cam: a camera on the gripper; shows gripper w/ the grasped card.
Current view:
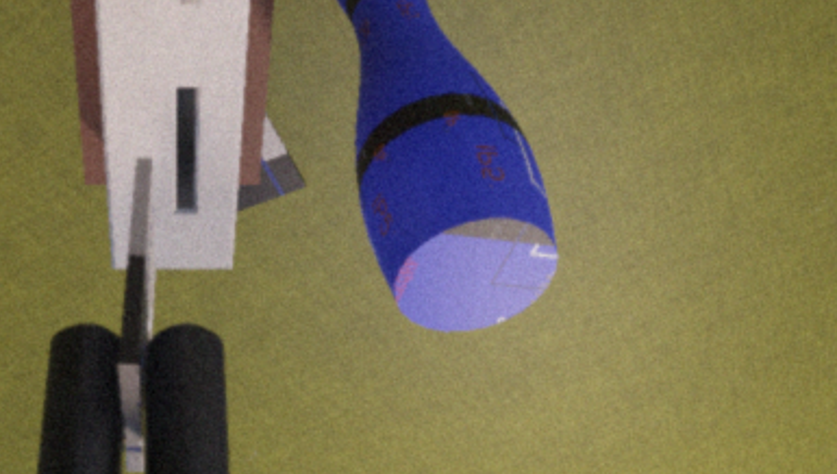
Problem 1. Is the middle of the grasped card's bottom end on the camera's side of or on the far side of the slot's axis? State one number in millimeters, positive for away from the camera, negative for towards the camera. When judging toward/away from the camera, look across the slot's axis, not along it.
-3.1
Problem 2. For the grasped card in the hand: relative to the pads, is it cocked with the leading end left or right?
right
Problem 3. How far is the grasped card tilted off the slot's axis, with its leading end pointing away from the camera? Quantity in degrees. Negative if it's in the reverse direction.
-2
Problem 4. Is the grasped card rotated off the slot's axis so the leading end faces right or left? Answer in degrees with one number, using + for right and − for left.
2
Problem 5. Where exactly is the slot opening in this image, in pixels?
(186, 153)
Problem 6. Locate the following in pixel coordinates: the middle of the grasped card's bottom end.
(146, 221)
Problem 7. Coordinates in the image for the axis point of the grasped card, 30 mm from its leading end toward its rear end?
(133, 409)
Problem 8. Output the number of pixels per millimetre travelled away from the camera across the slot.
4.9
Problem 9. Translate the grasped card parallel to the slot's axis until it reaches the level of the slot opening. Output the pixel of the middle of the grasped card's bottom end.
(148, 138)
